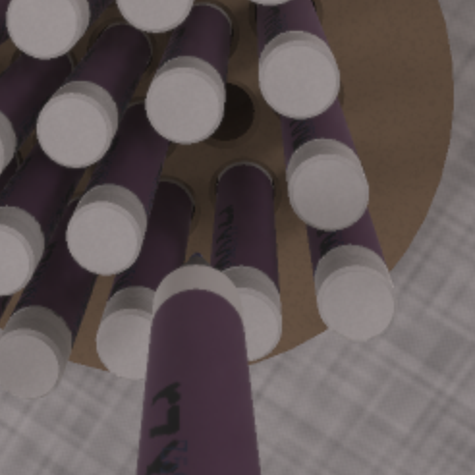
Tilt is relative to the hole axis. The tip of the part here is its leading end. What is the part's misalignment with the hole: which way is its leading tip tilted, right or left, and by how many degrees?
Left, 3 degrees
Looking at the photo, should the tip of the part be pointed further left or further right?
It should be pointed further right.
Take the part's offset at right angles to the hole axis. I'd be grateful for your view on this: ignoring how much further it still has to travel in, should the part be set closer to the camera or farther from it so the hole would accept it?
closer
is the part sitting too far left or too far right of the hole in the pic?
too far left
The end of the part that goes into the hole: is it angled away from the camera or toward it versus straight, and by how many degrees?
Away from the camera, 3°
